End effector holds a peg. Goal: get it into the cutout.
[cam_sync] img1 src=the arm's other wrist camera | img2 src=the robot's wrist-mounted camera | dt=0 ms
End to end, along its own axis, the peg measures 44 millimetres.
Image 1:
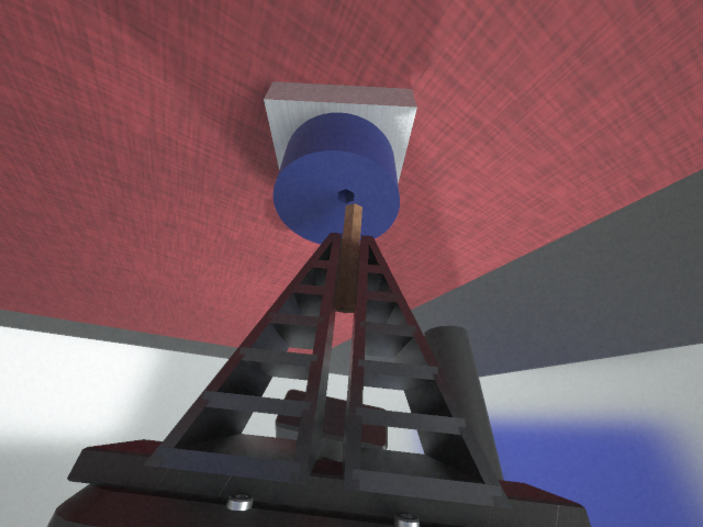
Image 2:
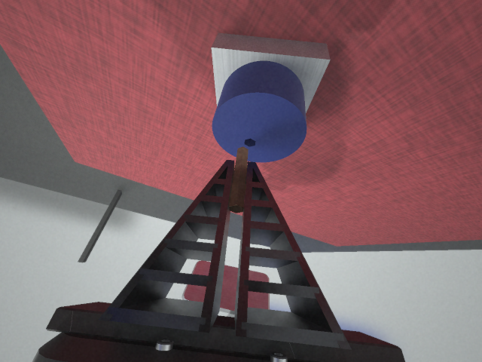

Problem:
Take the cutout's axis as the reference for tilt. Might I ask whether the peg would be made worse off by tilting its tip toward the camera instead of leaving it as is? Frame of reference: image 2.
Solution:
No

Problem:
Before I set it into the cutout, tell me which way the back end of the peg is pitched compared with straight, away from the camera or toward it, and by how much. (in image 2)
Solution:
Toward the camera by 11°

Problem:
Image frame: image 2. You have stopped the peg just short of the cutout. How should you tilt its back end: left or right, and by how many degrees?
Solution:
Left, 2°

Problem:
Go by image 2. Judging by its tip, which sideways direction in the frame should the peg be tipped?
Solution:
Right

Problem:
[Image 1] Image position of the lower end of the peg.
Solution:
(353, 208)

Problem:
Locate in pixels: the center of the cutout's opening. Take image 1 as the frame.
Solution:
(345, 196)

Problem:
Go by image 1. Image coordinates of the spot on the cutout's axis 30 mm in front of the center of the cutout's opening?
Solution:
(342, 249)

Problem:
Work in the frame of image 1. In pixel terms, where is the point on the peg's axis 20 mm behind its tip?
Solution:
(350, 250)

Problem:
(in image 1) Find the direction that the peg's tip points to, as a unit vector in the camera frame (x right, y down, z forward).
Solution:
[0.09, -0.91, 0.40]

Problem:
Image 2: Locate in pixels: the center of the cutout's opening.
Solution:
(249, 142)

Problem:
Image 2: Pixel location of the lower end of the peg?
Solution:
(242, 151)

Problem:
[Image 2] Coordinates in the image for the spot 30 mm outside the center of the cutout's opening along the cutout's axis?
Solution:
(244, 180)

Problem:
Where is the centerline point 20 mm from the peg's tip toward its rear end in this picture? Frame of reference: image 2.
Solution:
(240, 173)

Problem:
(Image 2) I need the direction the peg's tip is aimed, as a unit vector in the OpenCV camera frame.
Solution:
[0.09, -0.75, 0.65]

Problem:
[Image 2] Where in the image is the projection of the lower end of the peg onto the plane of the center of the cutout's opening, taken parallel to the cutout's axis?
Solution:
(244, 142)

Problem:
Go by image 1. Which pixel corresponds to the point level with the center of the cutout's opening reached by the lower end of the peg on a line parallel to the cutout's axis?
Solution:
(354, 196)

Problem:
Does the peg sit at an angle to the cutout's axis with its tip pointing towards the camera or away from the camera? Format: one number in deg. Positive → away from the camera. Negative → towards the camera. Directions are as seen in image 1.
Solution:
-11

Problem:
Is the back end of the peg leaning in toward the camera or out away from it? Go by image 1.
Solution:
away

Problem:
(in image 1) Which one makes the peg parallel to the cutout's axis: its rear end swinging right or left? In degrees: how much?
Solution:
3 degrees right
